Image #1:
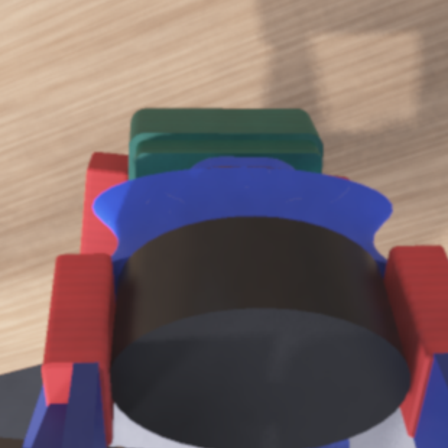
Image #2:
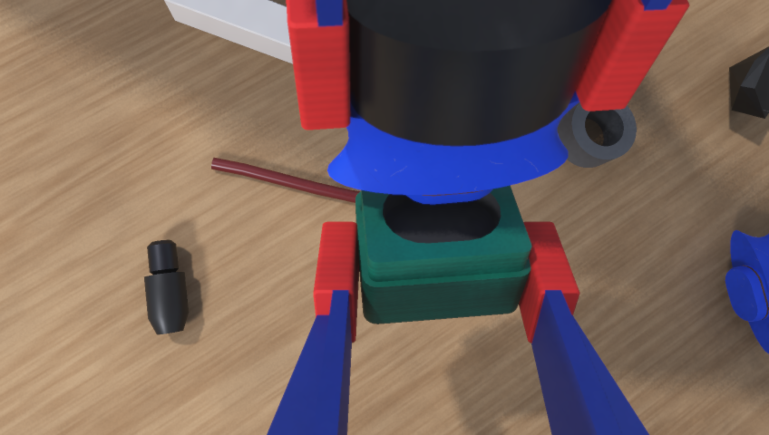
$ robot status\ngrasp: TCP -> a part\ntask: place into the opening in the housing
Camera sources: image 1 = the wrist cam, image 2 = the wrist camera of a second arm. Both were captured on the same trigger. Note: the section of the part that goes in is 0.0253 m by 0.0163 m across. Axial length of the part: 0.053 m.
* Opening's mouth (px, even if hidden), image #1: [227, 218]
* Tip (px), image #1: [241, 190]
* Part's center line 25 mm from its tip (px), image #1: [248, 268]
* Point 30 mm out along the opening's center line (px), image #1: [239, 291]
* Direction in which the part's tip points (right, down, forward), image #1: [0.01, -0.59, 0.81]
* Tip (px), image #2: [446, 176]
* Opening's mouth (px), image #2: [441, 210]
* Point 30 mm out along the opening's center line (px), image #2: [455, 110]
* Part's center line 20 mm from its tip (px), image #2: [455, 122]
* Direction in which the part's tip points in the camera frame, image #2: [0.00, 0.54, 0.84]
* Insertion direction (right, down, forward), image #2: [-0.02, 0.67, 0.74]
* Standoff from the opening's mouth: 3.6 mm
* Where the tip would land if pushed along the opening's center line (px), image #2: [445, 187]
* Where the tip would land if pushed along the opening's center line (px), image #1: [239, 183]
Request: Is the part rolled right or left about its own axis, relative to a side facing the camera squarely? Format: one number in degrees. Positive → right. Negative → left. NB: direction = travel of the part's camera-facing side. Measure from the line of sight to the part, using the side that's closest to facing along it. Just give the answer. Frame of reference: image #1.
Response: 7
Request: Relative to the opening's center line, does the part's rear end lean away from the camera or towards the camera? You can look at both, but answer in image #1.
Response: Away
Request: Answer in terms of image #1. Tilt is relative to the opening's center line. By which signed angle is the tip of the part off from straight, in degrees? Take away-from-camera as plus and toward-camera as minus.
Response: -9°
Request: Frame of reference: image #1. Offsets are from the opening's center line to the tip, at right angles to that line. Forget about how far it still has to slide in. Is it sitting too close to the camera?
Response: Yes
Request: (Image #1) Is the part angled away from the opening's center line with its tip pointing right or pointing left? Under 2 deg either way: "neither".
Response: Right
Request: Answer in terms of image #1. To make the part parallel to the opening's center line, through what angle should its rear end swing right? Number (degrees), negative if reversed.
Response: 4
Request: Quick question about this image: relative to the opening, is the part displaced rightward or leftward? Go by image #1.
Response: It's displaced rightward.
